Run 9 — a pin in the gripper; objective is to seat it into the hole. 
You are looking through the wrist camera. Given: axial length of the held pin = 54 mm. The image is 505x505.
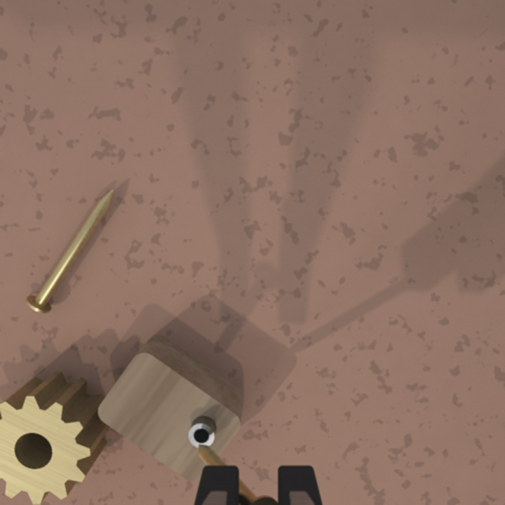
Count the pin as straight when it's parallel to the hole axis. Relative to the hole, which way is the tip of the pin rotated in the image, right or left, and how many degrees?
Left, 22 degrees

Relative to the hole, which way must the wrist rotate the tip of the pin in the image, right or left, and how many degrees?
Right, 22 degrees

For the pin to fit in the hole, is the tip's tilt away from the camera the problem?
Yes

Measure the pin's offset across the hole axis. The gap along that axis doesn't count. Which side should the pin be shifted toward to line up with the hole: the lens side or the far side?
the lens side

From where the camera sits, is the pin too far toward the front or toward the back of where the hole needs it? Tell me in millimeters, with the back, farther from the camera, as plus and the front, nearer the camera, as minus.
+2.6 mm

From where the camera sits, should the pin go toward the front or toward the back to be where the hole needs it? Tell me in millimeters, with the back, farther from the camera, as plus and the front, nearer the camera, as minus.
-2.6 mm
